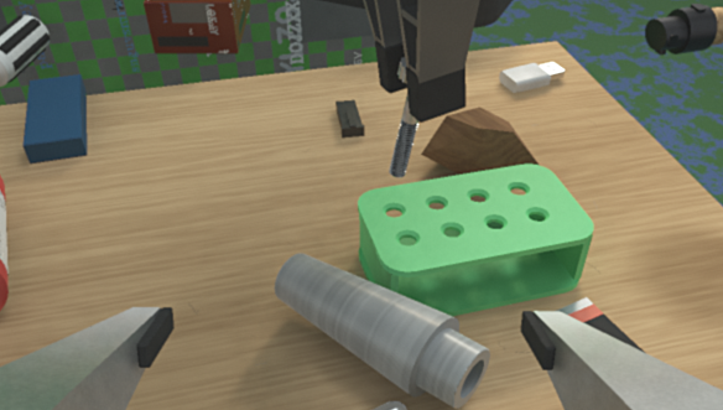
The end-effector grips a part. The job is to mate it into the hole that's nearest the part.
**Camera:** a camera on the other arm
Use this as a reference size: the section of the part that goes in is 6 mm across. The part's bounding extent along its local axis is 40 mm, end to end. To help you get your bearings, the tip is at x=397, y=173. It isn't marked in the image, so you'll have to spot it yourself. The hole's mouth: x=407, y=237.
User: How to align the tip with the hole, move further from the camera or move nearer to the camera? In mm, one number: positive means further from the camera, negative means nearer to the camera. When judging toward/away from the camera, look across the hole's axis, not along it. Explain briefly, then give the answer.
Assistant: Tip at x=397, y=173, hole at x=407, y=237
Gap along the axis ≈ 28.2 mm
Pushed straight in, it lands at x=395, y=236
Its miss has a component of 1.2 px further from the camera
Scale that way ≈ 1.71 px/mm
Offset = 1.2 / 1.71 = 0.7 mm
=> -0.7
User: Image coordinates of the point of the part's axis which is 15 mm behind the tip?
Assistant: x=406, y=136
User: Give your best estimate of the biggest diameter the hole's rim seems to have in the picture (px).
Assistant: 18
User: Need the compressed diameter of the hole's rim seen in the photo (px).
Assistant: 11
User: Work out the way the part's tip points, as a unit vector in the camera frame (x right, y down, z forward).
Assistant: [-0.19, 0.70, 0.69]
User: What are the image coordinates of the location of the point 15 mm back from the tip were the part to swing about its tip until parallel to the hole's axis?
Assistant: x=398, y=135
